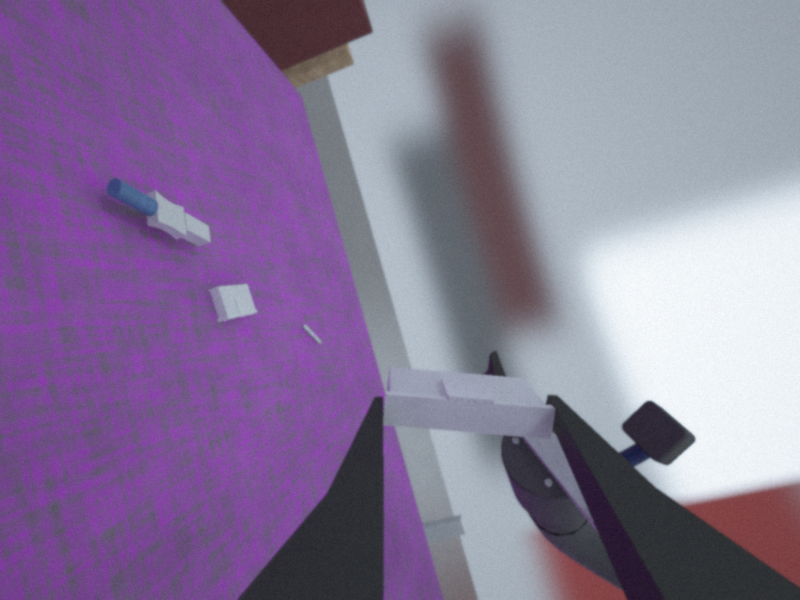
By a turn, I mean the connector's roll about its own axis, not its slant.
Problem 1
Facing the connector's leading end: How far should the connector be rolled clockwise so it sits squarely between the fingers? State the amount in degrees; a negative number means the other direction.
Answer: 5
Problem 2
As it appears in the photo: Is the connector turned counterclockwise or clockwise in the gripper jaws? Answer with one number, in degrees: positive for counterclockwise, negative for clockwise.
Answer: -5
